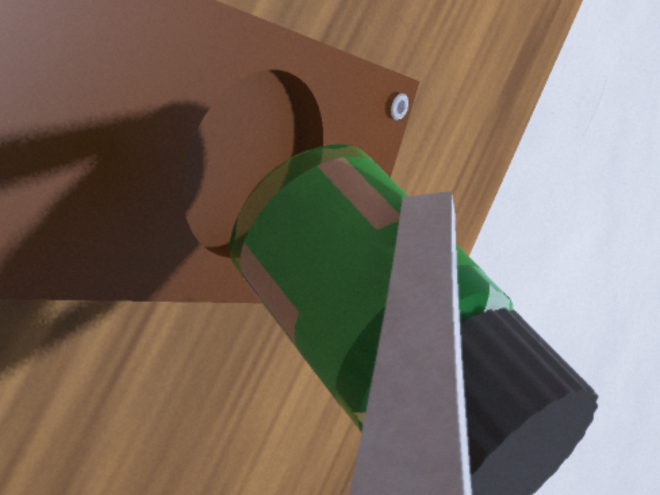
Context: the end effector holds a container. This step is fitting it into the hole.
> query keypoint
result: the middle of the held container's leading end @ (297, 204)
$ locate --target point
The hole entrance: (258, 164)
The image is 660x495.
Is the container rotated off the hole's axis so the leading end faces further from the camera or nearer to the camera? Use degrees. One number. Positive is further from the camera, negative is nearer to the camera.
1
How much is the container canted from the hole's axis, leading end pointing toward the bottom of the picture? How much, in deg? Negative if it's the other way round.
-22
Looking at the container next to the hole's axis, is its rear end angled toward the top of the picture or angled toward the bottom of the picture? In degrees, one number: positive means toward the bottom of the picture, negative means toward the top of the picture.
22
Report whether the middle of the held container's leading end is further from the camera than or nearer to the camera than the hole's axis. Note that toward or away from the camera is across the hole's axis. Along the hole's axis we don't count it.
nearer
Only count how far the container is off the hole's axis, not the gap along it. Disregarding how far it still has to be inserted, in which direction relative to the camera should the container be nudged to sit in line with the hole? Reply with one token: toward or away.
away
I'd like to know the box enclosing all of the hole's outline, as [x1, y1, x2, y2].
[182, 69, 323, 257]
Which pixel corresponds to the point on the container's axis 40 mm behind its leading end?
(501, 438)
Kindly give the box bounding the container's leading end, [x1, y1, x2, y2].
[236, 148, 354, 259]
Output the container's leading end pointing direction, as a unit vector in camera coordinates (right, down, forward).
[-0.59, -0.55, 0.59]
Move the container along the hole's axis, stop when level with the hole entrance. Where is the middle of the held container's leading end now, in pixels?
(210, 170)
